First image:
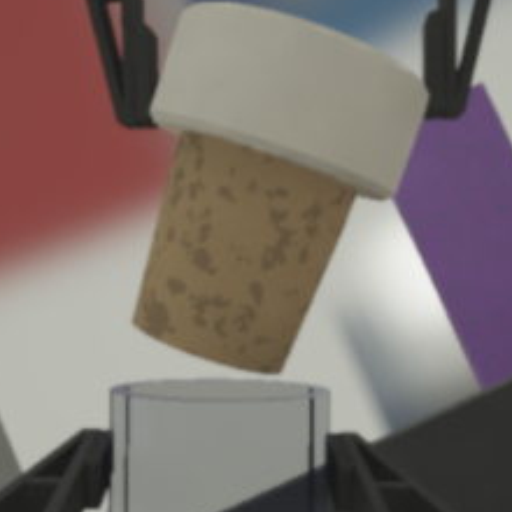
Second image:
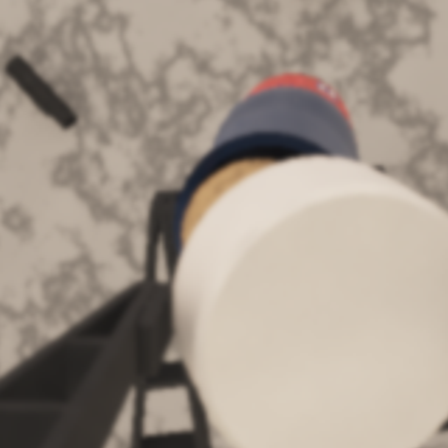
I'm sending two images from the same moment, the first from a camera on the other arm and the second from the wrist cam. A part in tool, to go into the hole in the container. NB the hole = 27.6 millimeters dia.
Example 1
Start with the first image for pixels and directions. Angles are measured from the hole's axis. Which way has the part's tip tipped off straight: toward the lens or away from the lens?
Away from the lens, by 7.4°.

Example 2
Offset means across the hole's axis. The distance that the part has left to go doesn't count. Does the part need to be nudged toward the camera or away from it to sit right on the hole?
Toward it

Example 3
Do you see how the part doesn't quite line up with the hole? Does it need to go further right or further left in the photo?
It needs to go further right.

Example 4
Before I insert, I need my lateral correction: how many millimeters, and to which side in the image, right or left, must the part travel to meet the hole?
2 mm, right

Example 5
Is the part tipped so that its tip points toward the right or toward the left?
Its tip points toward the left.

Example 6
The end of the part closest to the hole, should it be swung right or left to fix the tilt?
It should be swung right.

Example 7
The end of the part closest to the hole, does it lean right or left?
It leans left.
